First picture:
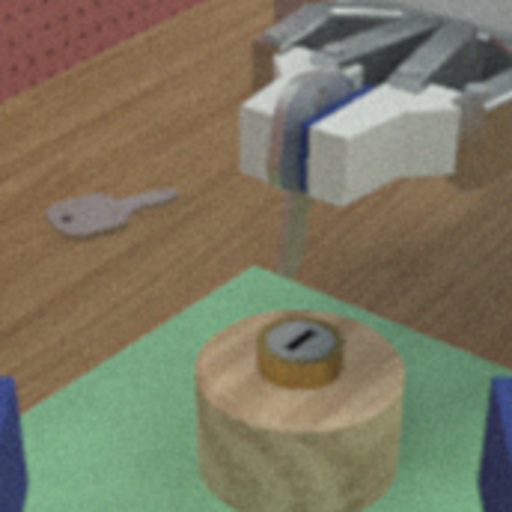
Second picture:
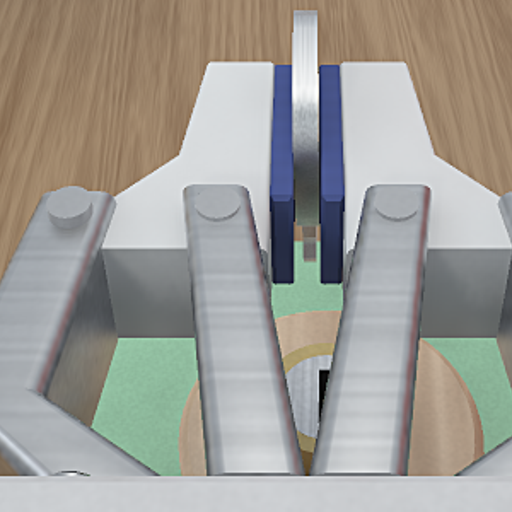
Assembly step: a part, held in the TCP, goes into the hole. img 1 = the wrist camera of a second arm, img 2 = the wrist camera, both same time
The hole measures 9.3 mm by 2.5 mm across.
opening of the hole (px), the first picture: (300, 340)
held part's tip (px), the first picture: (288, 277)
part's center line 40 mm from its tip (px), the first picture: (316, 84)
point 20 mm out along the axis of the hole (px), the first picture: (302, 261)
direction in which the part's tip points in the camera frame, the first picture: [-0.12, 0.88, 0.46]
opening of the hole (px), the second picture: (327, 396)
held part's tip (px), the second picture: (310, 254)
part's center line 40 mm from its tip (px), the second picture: (305, 68)
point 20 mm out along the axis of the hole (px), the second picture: (329, 309)
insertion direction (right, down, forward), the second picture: [0.00, 0.79, 0.62]
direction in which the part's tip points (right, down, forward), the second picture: [0.02, 0.66, 0.75]
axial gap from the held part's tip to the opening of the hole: 21.3 mm
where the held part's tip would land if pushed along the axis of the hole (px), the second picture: (309, 347)
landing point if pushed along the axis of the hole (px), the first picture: (286, 363)

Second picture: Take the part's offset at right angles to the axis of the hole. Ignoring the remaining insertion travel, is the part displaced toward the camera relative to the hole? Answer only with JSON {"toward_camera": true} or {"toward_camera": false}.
{"toward_camera": false}

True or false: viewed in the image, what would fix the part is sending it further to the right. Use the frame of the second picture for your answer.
True

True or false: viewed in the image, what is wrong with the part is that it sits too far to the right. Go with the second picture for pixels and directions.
False

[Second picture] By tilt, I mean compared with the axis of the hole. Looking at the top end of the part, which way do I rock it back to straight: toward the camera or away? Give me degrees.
Away from the camera, 10.3°

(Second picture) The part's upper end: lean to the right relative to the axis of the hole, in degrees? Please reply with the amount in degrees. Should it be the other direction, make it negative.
-0.7

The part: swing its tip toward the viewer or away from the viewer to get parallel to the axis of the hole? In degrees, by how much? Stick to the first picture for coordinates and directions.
away, 8.0°

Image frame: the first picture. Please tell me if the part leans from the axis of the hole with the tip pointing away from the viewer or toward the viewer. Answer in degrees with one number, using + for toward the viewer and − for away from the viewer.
8.0

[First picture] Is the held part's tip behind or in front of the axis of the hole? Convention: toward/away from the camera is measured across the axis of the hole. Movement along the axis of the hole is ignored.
in front

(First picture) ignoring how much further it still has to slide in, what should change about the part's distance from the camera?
make it farther
